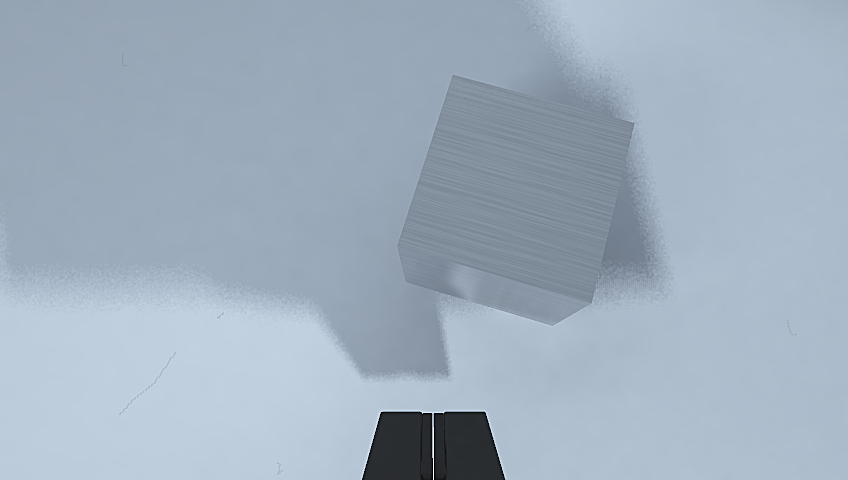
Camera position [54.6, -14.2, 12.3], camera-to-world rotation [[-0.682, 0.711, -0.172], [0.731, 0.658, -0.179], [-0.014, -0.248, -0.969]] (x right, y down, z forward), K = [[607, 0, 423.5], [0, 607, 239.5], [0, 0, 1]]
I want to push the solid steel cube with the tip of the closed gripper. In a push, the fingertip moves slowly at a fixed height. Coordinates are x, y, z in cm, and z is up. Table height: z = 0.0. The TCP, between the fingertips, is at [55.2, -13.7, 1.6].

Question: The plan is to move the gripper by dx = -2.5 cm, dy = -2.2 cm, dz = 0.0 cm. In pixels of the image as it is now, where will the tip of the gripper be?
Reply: [441, 251]

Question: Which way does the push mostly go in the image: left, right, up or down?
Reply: up

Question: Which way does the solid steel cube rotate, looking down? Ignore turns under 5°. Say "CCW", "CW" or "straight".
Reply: CW
